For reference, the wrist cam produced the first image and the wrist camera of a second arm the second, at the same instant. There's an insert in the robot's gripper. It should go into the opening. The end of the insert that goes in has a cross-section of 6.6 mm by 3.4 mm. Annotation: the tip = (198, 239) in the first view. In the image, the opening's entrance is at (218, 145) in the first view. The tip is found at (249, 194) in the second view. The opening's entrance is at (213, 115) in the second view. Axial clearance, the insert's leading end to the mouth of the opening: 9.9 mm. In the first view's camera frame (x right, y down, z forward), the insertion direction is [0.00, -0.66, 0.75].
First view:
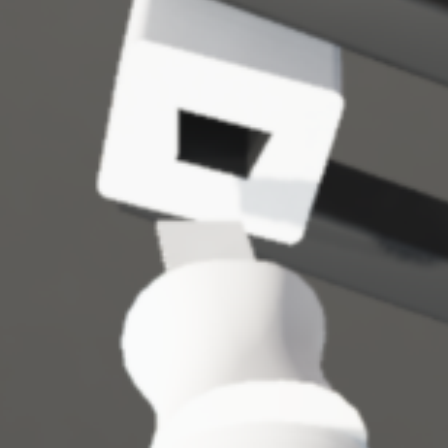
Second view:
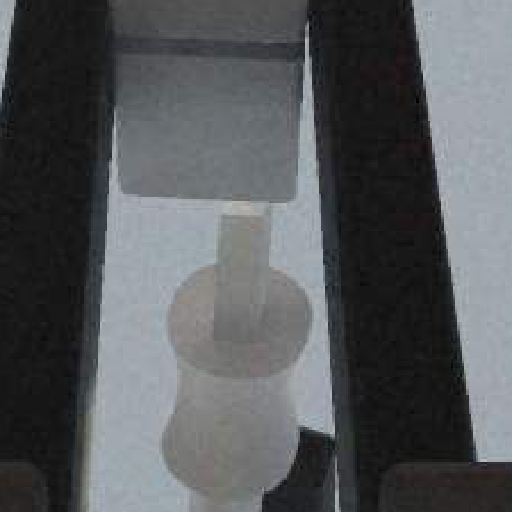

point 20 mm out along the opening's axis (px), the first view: (208, 274)
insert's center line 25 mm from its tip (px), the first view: (249, 427)
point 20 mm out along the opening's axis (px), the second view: (212, 270)
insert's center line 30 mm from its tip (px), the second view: (230, 442)
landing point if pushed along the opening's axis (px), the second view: (252, 113)
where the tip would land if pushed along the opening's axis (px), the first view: (203, 178)

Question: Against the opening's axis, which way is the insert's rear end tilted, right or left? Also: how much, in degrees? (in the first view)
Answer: right, 11 degrees

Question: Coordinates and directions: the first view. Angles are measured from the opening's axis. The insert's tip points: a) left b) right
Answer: a

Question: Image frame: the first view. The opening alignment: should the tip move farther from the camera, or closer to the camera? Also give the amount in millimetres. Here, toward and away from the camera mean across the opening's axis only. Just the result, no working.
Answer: closer, 3.0 mm

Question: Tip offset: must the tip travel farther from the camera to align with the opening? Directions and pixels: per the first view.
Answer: no

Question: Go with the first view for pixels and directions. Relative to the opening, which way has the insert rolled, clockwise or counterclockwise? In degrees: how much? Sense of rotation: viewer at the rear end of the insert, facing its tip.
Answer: counterclockwise, 11 degrees

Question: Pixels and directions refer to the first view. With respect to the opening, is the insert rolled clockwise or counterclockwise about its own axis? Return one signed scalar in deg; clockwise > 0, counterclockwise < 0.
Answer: -11
